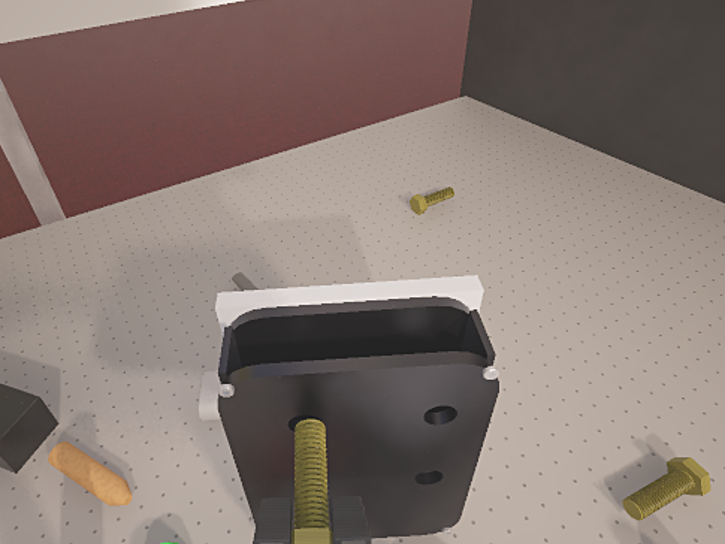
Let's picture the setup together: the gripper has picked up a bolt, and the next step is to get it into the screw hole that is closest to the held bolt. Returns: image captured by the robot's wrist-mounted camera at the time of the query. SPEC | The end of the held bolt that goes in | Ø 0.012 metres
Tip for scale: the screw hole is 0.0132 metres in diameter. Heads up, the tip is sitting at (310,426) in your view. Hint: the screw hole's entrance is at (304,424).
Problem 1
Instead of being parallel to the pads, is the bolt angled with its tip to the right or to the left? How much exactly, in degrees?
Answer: 0°

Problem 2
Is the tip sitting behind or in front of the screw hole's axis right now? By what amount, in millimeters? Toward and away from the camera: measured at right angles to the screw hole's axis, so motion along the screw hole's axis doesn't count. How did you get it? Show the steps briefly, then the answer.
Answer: Tip at (310,426), screw hole at (304,424)
Gap along the axis ≈ 0.3 mm
Pushed straight in, it lands at (310,426)
Its miss has a component of 1.8 px away from the viewer
Scale that way ≈ 1.43 px/mm
Offset = 1.8 / 1.43 = 1.3 mm
Final answer: behind, 1.3 mm

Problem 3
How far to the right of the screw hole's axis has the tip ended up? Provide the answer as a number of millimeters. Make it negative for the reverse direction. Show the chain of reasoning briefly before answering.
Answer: Tip at (310,426), screw hole at (304,424)
Gap along the axis ≈ 0.3 mm
Pushed straight in, it lands at (310,426)
Its miss has a component of 5.2 px to the right
Scale that way ≈ 2.56 px/mm
Offset = 5.2 / 2.56 = 2.0 mm
Final answer: 2.0

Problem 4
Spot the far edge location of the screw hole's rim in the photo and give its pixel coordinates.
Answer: (305,433)

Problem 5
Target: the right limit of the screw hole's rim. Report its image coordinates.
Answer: (321,423)

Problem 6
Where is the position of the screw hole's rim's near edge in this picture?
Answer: (304,414)

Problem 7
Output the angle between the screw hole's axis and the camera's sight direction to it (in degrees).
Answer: 58°

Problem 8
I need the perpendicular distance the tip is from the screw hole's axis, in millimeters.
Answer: 2.4 mm
